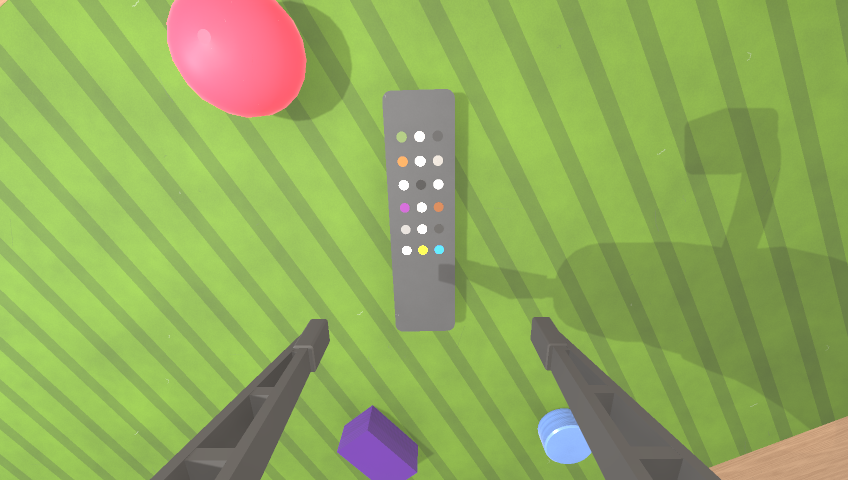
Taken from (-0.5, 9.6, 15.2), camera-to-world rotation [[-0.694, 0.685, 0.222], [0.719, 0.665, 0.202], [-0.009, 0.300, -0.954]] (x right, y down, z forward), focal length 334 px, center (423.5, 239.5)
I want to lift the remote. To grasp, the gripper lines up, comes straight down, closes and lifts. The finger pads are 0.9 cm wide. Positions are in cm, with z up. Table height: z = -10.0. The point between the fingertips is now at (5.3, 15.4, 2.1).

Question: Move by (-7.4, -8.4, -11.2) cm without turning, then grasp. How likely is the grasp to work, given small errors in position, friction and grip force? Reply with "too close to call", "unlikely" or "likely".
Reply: too close to call

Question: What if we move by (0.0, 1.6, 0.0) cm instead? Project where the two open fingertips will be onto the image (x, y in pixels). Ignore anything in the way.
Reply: (356, 352) and (554, 350)

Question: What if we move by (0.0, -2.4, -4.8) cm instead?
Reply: (320, 257) and (478, 255)

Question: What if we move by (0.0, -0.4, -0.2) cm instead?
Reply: (323, 322) and (523, 320)

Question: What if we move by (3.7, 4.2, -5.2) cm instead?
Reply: (366, 361) and (505, 360)

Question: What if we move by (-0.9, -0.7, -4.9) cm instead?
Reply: (352, 266) and (509, 264)

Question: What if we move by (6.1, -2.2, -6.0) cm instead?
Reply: (268, 316) and (407, 315)

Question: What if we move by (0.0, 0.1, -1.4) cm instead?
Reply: (338, 315) and (523, 313)
